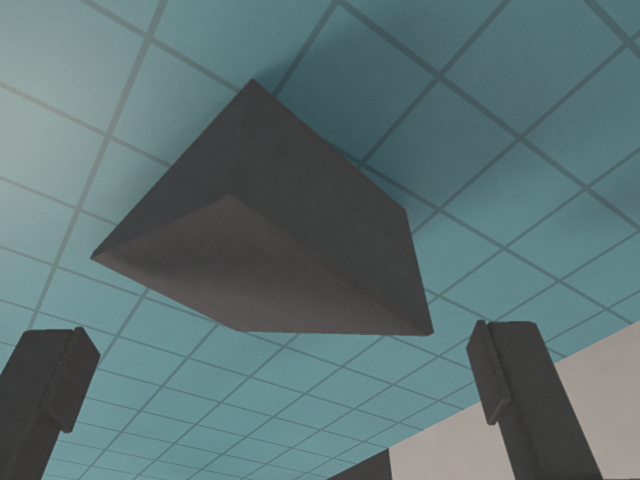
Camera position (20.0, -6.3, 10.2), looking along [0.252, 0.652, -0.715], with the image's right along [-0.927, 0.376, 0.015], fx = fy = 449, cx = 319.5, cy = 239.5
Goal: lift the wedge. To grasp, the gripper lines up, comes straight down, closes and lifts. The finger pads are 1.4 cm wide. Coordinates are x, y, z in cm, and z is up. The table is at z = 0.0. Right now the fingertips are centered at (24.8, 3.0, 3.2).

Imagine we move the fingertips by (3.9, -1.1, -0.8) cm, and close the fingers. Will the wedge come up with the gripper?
No.
